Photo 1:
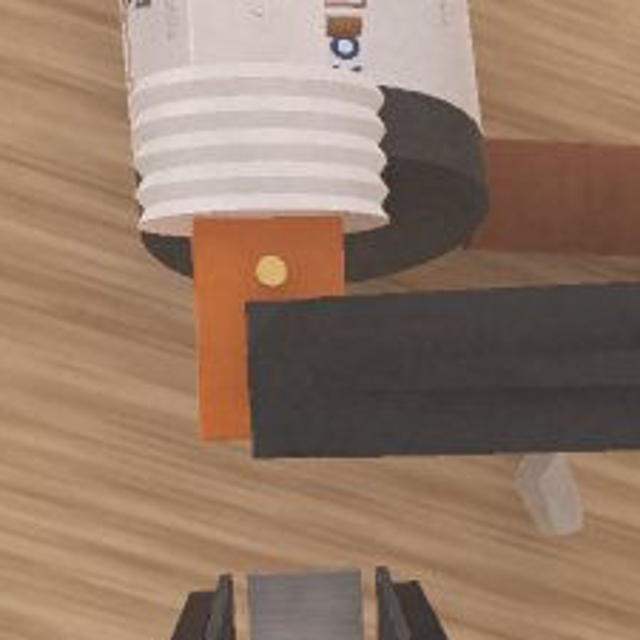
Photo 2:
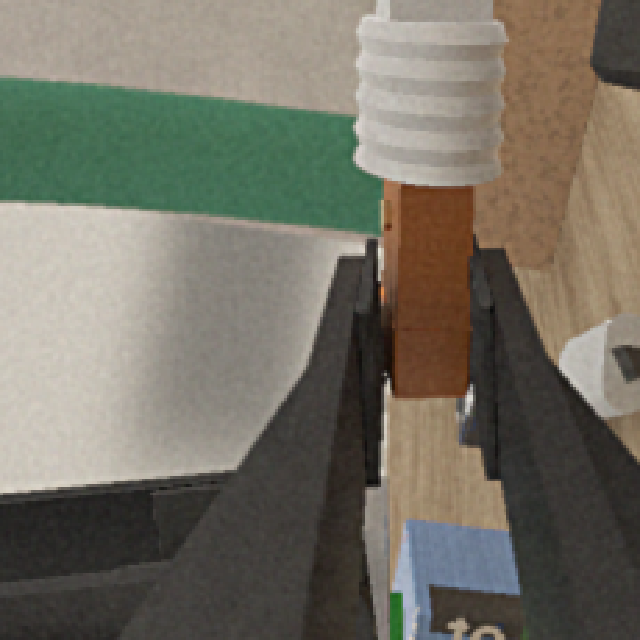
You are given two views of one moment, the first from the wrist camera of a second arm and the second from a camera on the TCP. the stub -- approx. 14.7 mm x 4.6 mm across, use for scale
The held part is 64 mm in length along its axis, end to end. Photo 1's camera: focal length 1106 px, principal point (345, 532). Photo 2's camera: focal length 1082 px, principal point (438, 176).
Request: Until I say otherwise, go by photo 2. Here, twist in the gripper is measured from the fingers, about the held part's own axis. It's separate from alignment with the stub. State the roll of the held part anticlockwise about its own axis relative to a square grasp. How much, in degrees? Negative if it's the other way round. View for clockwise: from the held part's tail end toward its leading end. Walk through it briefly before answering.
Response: Across its leading end, its midline runs from (384, 371) to (457, 369)
Square in the fingers, that would run from (384, 370) to (457, 371)
So it's rolled about 7° anticlockwise
Answer: 7
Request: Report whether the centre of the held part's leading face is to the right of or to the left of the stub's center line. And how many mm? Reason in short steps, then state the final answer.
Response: Leading end at (421, 370), stub at (369, 501)
Gap along the axis ≈ 17.1 mm
Pushed straight on, it lands at (422, 490)
Its miss has a component of 53.8 px to the right
Scale that way ≈ 7.45 px/mm
Offset = 53.8 / 7.45 = 7.2 mm
Answer: 7.2 mm right
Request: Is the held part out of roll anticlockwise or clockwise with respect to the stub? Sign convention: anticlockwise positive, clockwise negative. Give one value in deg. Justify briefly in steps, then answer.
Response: Across its leading end, its midline runs from (384, 371) to (457, 369)
Matched to the stub, that would run from (384, 370) to (457, 371)
So it's rolled about 7° anticlockwise
Answer: 7
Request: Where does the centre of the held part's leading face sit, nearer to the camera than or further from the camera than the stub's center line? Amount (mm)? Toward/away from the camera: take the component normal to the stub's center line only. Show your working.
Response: Photo 2: leading end at (421, 370), stub at (369, 501)
Photo 1: leading end at (275, 437), stub at (303, 569)
Let g be the gap along the axis, d the offset away from photo 2's camera, and s the offset to the right in photo 2
s ≈ 7.2 mm
In photo 2 it looks 16.4 mm out along the axis: 0.89 g + 0.46 d - 0.01 s = 16.4
In photo 1 it looks -2.9 mm across the axis (right is positive): -1.0 d - 0.02 s = -2.9
Solving: g = 17.1 mm, d = 2.8 mm
Answer: 2.8 mm further
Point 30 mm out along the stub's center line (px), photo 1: (293, 336)
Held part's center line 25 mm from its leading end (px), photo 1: (266, 249)
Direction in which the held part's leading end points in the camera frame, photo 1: [0.05, 1.00, 0.07]
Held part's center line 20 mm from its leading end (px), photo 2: (425, 224)
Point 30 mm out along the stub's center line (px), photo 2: (364, 284)
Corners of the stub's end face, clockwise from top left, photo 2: (354, 477), (387, 476), (385, 529), (348, 530)
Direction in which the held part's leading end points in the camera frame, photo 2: [-0.03, 0.98, 0.18]
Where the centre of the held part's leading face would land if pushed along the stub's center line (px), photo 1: (281, 563)
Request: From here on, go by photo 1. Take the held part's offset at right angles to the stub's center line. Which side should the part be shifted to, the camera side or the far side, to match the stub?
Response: The camera side, 7.2 mm.
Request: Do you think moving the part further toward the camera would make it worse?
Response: No
